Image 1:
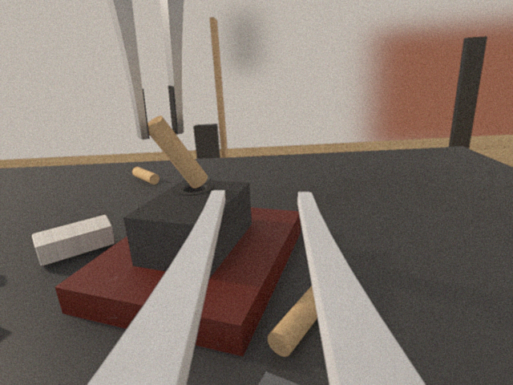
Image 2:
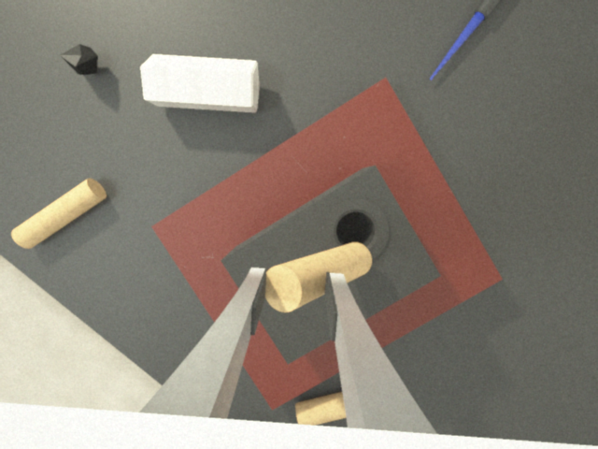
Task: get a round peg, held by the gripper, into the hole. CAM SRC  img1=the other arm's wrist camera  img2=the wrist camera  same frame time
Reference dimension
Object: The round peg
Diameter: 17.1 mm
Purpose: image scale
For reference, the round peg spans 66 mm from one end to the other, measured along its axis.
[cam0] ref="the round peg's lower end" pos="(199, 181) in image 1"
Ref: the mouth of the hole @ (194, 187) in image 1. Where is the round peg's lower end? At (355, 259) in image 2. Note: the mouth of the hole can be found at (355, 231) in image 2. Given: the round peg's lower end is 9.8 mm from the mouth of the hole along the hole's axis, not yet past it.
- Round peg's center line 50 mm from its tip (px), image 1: (165, 138)
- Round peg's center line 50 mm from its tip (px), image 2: (304, 279)
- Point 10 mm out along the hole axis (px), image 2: (358, 234)
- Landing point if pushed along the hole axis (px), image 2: (353, 255)
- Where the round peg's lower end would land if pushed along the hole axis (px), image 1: (200, 191)

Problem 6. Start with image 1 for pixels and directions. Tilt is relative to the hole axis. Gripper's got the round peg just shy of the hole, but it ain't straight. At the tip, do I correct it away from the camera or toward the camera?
Toward

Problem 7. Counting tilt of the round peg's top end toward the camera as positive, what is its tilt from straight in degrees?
15.4°

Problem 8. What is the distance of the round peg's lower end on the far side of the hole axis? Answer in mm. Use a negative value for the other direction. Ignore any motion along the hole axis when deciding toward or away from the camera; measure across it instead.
-12

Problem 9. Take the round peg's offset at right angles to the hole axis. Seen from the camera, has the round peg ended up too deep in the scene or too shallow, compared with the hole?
Too shallow

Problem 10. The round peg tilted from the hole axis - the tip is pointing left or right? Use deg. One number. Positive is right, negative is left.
27.5

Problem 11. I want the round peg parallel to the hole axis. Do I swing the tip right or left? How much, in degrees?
Left, 27.5°

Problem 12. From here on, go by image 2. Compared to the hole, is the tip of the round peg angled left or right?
Right.
